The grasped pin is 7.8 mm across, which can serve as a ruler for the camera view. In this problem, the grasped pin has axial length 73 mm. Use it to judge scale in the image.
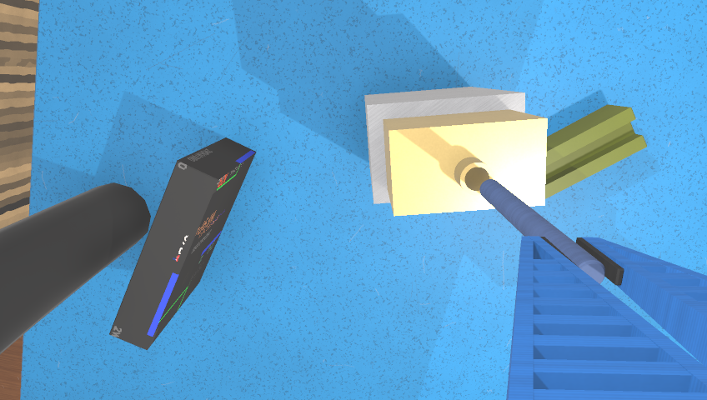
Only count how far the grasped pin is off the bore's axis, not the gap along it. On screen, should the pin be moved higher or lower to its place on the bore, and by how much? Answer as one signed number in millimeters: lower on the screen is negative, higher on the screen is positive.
+3 mm
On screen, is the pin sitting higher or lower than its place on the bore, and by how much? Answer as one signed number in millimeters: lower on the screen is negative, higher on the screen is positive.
-3 mm
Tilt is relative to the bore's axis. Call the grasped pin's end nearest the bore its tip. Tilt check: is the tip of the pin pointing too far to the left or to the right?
left
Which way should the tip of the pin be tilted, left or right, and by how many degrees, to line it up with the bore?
Right, 4 degrees
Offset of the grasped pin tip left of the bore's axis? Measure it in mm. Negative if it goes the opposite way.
-4
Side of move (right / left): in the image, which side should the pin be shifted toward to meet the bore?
Left
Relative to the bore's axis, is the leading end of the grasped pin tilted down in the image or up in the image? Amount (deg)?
up, 3 degrees
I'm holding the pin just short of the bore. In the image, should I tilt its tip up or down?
Down
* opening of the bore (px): [477, 179]
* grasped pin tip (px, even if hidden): [489, 188]
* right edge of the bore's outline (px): [489, 179]
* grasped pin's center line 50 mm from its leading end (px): [547, 239]
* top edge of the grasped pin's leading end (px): [490, 180]
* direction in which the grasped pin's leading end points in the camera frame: [-0.05, -0.31, 0.95]
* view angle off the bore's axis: 19 degrees
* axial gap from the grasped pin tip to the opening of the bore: 2 mm
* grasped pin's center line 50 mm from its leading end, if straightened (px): [537, 230]
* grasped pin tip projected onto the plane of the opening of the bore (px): [487, 187]
